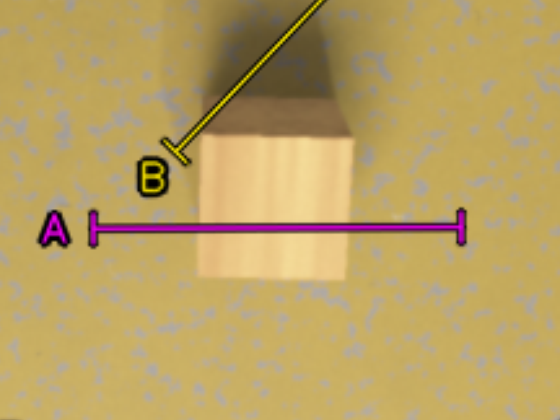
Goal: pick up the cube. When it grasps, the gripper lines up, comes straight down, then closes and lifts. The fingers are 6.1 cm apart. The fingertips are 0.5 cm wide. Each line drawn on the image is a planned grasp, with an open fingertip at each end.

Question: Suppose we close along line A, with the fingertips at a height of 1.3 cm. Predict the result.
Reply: It's held firmly, and lifts cleanly.
